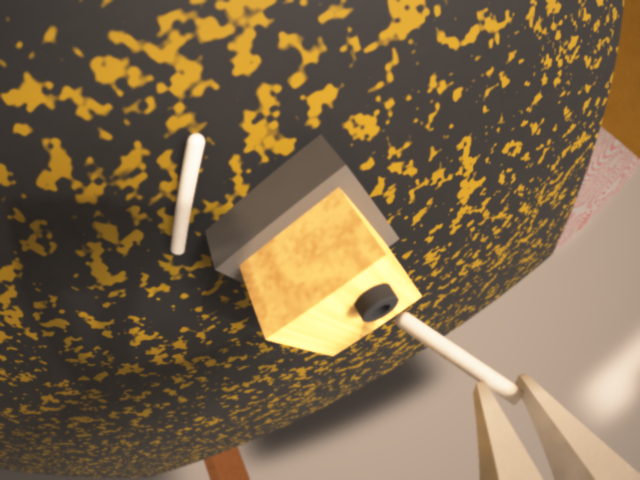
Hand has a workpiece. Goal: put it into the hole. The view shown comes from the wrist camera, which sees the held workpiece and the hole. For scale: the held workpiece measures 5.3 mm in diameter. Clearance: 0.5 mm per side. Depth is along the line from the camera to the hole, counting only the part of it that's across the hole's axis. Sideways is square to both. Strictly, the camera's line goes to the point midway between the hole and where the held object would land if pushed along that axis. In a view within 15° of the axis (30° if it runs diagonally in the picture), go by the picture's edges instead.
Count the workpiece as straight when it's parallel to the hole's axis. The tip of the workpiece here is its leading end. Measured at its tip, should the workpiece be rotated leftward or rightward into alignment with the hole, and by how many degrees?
Rightward, 23°
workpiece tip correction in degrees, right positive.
23
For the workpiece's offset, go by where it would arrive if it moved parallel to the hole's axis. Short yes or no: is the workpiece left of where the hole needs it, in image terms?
No
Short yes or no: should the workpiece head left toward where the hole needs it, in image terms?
Yes
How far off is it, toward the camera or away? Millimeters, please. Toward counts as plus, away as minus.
-6 mm
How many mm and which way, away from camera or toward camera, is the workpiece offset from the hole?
6 mm away from the camera.
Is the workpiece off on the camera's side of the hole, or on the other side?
the other side
